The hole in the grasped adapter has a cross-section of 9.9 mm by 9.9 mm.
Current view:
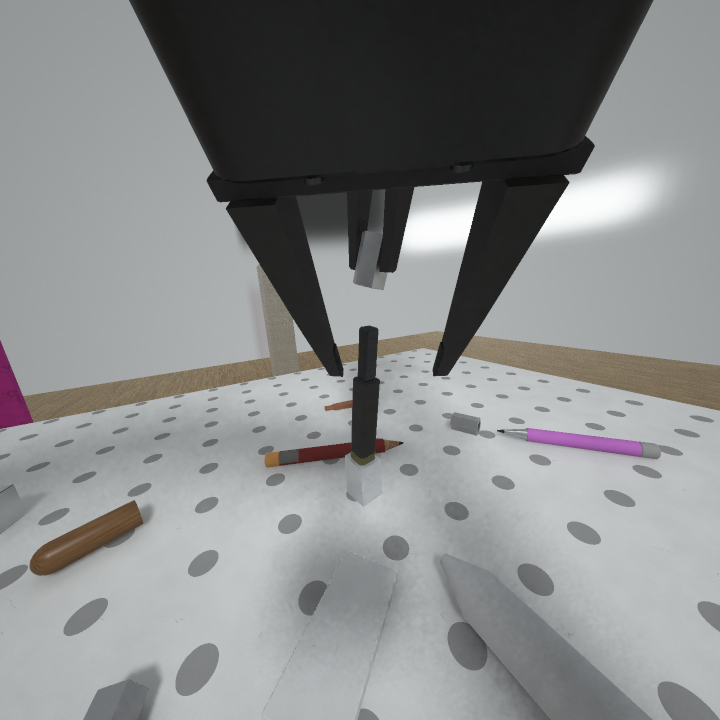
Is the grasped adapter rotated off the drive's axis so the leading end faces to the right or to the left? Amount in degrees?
10° left

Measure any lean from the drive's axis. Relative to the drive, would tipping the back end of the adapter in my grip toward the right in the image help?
No

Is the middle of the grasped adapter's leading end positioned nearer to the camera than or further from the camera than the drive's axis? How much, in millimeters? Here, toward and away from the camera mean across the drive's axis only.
Unclear from this view: probably between 9 mm nearer and 3 mm further. I'd look again from closer, or from another side.

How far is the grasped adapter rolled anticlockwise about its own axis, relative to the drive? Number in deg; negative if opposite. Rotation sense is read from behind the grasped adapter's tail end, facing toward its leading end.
+1
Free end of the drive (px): (369,327)
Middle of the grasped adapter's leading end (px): (367,286)
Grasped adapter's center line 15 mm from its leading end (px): (373,260)
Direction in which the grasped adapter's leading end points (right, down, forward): [-0.20, 0.92, 0.34]
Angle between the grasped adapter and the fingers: 7°
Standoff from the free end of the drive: 26 mm
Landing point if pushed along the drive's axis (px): (366,327)
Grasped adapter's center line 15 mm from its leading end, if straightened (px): (369,260)
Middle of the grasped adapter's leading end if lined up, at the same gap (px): (370,286)
